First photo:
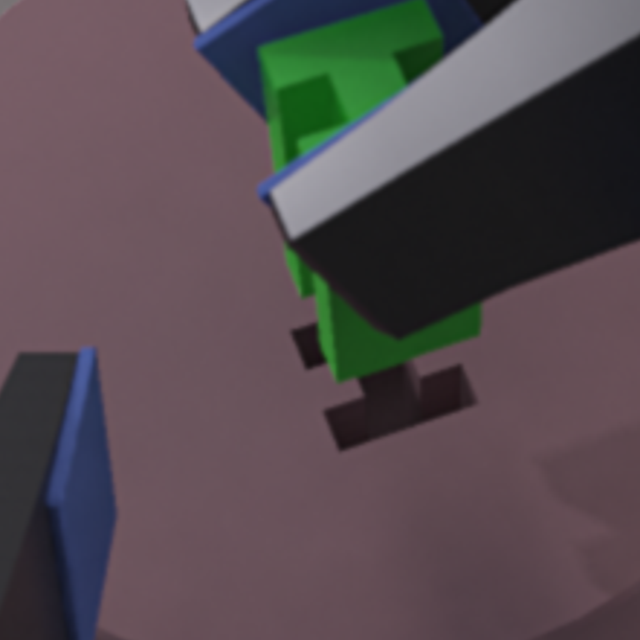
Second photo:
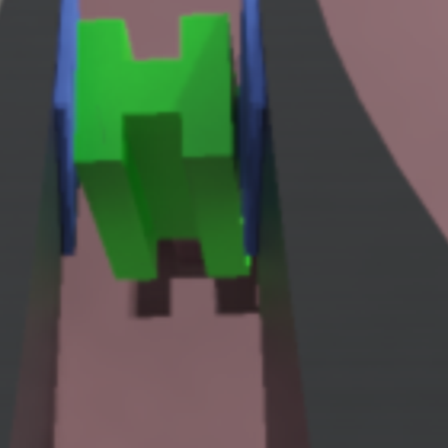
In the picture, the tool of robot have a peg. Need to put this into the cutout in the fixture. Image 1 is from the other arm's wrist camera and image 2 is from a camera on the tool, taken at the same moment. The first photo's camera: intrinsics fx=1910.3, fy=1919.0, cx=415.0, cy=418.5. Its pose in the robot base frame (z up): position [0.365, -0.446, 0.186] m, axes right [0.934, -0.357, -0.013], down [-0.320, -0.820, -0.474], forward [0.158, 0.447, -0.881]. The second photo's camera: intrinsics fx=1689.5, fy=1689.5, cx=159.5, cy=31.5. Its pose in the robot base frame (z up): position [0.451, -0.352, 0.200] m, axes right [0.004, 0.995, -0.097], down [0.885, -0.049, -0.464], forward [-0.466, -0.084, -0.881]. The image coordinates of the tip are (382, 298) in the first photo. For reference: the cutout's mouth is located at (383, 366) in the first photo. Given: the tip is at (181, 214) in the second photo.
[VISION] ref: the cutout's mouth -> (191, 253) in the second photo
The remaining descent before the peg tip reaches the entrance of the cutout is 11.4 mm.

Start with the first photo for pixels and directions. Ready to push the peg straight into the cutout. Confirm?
Yes. It's lined up and straight, so guide it straight in.

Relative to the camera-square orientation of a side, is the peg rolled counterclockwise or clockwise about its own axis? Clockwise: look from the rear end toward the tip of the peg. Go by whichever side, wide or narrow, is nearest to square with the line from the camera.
counterclockwise
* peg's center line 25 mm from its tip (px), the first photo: (372, 116)
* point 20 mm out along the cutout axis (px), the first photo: (376, 242)
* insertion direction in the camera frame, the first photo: [0.01, 0.47, 0.88]
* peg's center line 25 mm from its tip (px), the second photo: (155, 103)
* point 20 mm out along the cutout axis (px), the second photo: (174, 177)
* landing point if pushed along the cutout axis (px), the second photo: (191, 255)
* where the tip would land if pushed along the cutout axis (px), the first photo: (386, 366)
